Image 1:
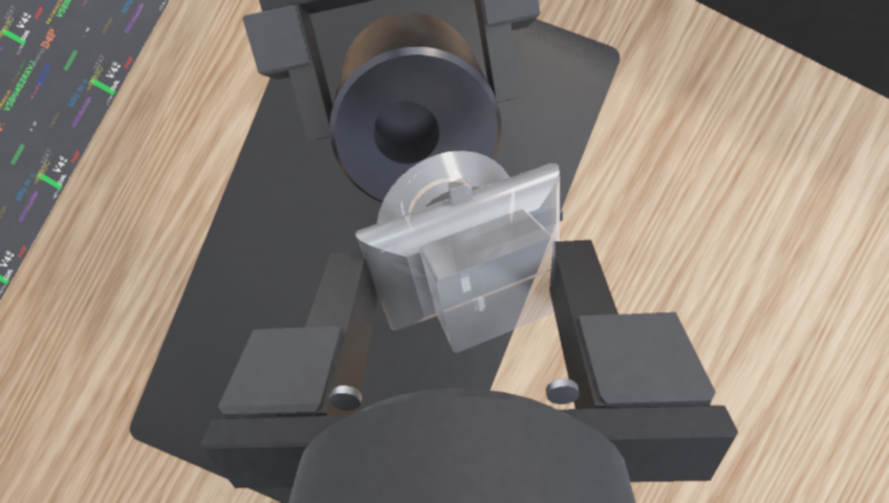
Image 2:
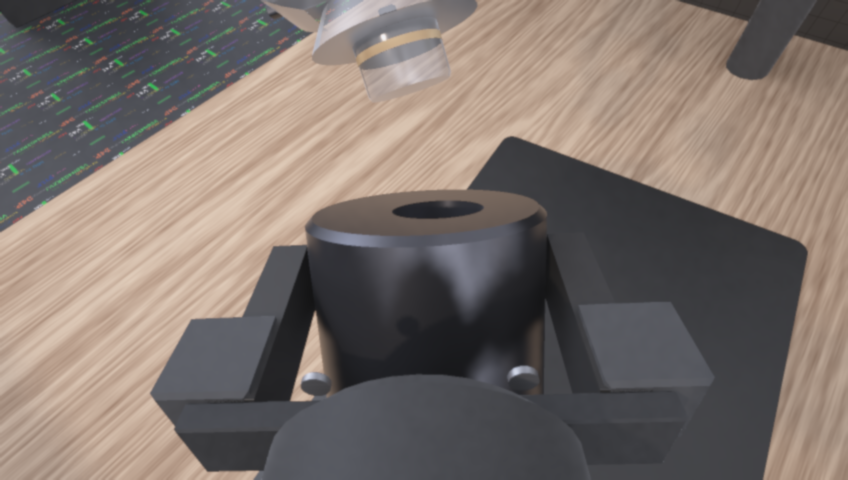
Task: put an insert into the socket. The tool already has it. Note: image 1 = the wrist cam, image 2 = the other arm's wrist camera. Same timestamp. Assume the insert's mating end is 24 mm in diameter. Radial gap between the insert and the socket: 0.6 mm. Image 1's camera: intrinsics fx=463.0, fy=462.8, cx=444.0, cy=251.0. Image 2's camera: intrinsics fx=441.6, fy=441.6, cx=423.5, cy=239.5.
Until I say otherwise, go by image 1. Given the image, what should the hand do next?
Tilt the insert's back end 14° left, pivoting on its tip. Move the insert 6.9 mm left and 9.6 mm closer to the camera. Then push it straight in.
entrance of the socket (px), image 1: [406, 134]
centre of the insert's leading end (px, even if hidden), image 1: [433, 197]
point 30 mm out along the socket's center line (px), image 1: [409, 172]
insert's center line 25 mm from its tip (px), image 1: [460, 237]
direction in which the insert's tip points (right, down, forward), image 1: [-0.34, -0.57, 0.75]
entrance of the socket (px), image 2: [437, 208]
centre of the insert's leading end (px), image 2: [410, 89]
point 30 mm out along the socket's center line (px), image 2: [432, 94]
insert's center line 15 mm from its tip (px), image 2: [394, 33]
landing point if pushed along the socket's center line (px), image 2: [417, 202]
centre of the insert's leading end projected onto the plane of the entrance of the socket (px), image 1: [427, 154]

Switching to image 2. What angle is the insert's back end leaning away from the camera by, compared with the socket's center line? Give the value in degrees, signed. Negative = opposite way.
2

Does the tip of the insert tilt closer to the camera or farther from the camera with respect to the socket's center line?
closer

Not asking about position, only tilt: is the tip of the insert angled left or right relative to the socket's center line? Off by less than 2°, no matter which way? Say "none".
right
